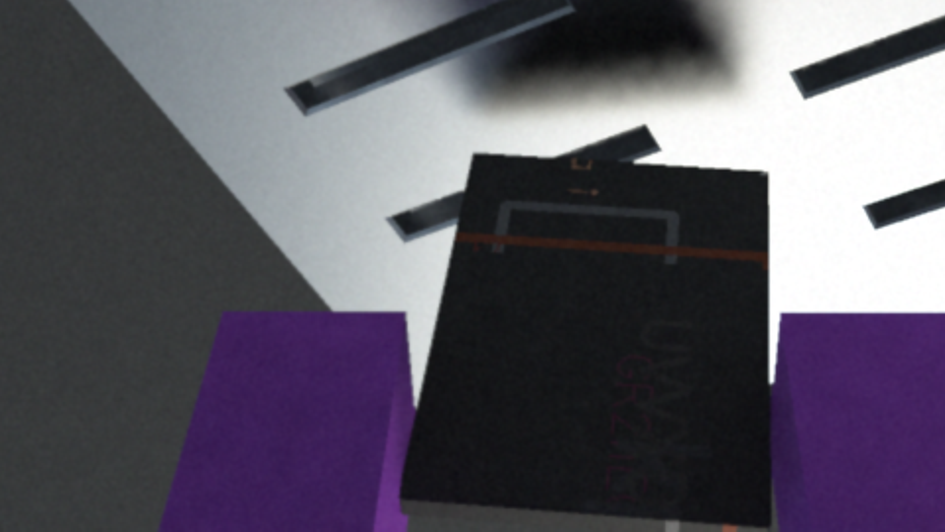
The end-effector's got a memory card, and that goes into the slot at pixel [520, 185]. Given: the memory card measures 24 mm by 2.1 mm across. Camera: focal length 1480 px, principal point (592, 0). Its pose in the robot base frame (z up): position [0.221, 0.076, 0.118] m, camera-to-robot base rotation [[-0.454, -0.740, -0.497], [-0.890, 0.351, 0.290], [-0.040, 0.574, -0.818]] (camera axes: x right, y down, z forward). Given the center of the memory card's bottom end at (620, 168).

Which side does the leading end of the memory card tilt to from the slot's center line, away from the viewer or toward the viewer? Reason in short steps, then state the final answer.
If it were straight, the memory card would be seen about 42° from end-on
It's seen about 45° from end-on
Its tail end leans 45 - 42 = 3° away from the viewer, so its leading end points toward the viewer
So: toward
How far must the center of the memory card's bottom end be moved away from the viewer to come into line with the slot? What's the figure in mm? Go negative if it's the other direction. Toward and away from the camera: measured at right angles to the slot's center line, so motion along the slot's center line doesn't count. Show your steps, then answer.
Leading end at (620, 168), slot at (520, 185)
Gap along the axis ≈ 3.3 mm
Pushed straight in, it lands at (621, 142)
Its miss has a component of 50.9 px toward the viewer
Scale that way ≈ 8.98 px/mm
Offset = 50.9 / 8.98 = 5.7 mm
So: 5.7
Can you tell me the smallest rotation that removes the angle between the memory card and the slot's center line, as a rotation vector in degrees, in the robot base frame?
[4, 2, 0]
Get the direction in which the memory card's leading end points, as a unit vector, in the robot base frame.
[0.03, -0.07, -1.00]
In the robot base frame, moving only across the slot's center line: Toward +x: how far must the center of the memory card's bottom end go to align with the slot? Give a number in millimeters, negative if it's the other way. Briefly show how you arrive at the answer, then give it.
Move to the right ≈ -8.1 mm, along [-0.51, -0.86, 0.00]
Move away from the viewer ≈ 5.7 mm, along [-0.86, 0.51, 0.00]
x: -8.1 × -0.51 + 5.7 × -0.86 = -0.8 mm
So: -0.8
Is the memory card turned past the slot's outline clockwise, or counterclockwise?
clockwise
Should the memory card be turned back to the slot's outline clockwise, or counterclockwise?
counterclockwise
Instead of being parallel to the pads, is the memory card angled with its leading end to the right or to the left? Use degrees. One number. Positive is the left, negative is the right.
-5
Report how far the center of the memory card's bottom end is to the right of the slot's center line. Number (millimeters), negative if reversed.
8.1
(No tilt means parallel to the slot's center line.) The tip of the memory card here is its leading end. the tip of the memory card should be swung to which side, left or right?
left
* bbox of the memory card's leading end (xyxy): [473, 150, 770, 187]
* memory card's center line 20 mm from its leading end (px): (598, 369)
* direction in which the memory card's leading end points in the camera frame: [0.09, -0.62, 0.78]
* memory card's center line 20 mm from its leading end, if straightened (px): (613, 359)
